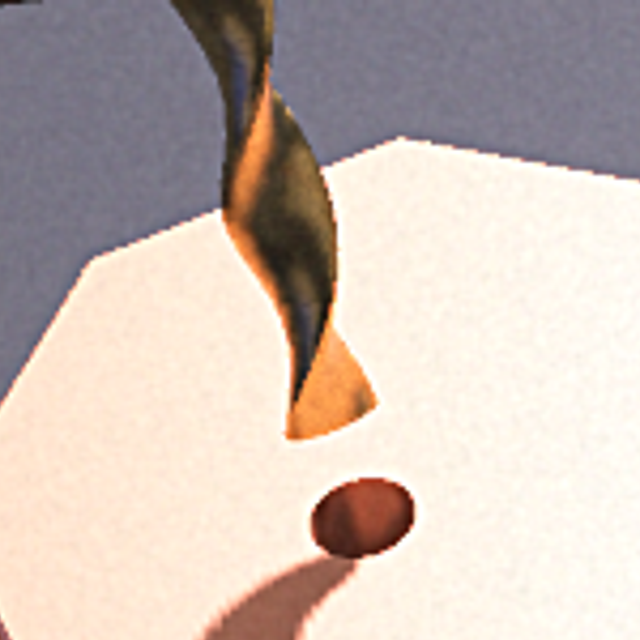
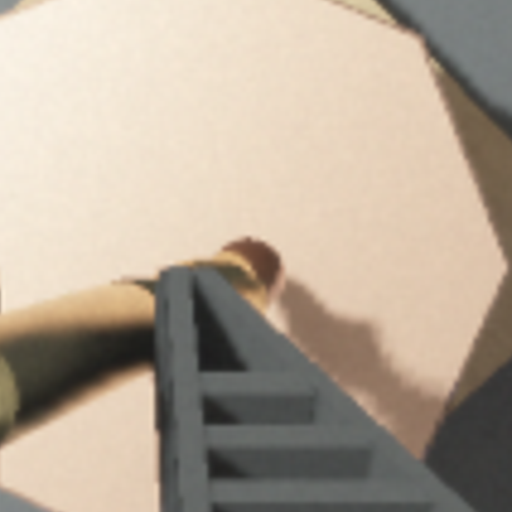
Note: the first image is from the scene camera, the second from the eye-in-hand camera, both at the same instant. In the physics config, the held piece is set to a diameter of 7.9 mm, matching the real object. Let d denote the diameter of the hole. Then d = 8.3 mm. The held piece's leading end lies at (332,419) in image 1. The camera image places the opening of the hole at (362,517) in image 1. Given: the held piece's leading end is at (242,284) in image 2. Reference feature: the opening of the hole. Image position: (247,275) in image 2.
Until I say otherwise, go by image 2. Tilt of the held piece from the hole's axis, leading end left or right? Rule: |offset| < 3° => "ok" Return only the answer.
Right
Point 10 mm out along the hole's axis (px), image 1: (332,425)
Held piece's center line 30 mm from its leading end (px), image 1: (234,49)
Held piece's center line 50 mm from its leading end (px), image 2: (70,350)
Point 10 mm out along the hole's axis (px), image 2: (248,284)
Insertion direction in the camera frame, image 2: [0.10, 0.01, 0.99]
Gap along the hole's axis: 10 mm
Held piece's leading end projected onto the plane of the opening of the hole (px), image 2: (241,275)
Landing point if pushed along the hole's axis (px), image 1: (362,511)
